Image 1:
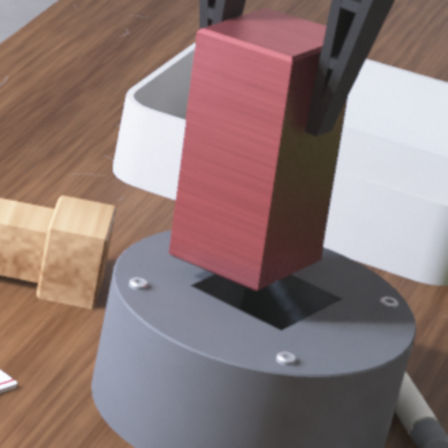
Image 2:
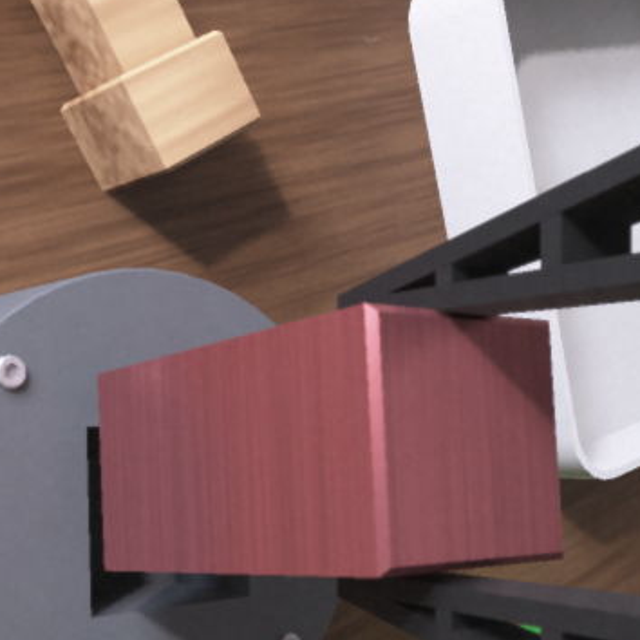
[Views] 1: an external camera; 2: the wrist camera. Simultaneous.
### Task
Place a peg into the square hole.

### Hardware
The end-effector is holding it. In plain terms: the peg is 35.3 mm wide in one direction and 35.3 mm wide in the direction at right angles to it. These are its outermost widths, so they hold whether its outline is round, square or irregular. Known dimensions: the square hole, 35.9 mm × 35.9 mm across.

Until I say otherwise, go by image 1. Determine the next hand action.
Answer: Tilt the peg's back end 4° to the right, pivoting on its leading end. Shift the peg 9 mm to the right and 2 mm nearer to the camera. Then guide it straight in.
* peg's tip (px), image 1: [244, 259]
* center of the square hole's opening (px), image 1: [266, 292]
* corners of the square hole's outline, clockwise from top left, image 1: [190, 285], [252, 255], [342, 298], [281, 331]
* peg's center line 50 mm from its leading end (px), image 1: [265, 117]
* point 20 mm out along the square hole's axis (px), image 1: [279, 238]
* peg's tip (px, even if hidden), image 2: [183, 470]
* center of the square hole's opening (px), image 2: [172, 515]
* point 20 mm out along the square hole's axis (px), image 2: [228, 521]
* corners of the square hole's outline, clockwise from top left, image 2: [86, 426], [245, 423], [249, 596], [91, 617]
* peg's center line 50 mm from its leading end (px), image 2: [346, 452]
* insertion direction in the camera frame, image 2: [-0.63, 0.00, 0.78]
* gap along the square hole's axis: 9 mm
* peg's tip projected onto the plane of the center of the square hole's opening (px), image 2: [160, 469]
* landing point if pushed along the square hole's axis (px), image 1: [239, 283]
